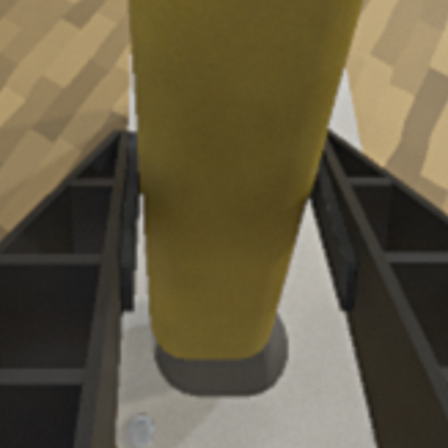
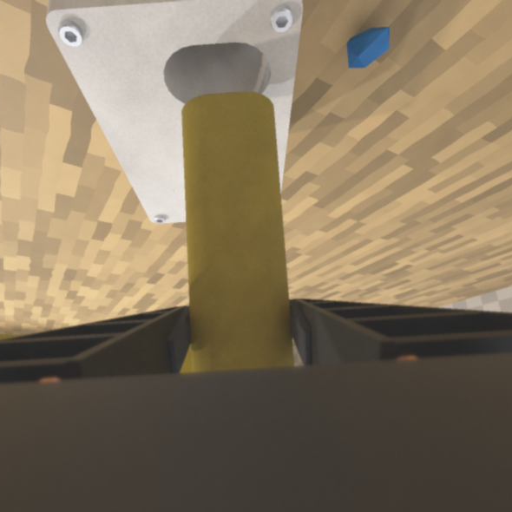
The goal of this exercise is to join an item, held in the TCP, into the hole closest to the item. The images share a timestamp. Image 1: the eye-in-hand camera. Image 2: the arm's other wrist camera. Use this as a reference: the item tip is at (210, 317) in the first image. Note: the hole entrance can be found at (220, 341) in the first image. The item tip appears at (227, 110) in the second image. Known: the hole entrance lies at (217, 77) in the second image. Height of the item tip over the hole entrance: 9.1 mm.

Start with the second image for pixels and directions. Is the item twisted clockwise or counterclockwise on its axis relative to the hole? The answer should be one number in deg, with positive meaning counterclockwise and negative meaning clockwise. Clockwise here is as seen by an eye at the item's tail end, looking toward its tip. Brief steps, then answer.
Across its tip, its midline runs from (186, 113) to (269, 107)
Matched to the hole, that would run from (186, 113) to (269, 107)
So it's rolled about 0°
=> 0
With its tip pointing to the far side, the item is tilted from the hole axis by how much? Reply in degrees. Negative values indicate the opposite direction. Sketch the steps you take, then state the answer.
If it were straight, the item would be seen about 46° from end-on
It's seen about 53° from end-on
Its tail end leans 53 - 46 = 7° to the far side, so its tip points to the near side
=> -7
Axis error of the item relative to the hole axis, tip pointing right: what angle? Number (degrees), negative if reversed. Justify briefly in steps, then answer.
Tip at (227, 110)
50 mm back along its center line: (237, 267)
If it were straight, that would be at (235, 259)
The difference has a component of 1.5 px right
At about 3.55 px/mm, that's 1.5 / 3.55 = 0.4 mm
Its tail end leans asin(0.4 / 50) = 0° that way
=> 0
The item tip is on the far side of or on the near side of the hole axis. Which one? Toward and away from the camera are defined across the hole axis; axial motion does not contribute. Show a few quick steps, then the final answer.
Tip at (227, 110), hole at (217, 77)
Gap along the axis ≈ 9.1 mm
Pushed straight in, it lands at (226, 86)
Its miss has a component of 9.6 px to the far side
Scale that way ≈ 2.79 px/mm
Offset = 9.6 / 2.79 = 3.4 mm
=> far side
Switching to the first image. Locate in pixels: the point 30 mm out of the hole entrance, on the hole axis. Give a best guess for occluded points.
(228, 316)
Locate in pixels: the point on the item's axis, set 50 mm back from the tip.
(220, 221)
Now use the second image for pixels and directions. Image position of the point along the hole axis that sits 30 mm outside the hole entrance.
(221, 160)
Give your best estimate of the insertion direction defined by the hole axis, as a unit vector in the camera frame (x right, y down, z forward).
[-0.05, -0.96, 0.27]
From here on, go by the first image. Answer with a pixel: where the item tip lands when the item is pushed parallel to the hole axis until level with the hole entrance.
(209, 324)
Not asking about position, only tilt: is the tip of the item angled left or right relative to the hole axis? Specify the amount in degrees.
0°
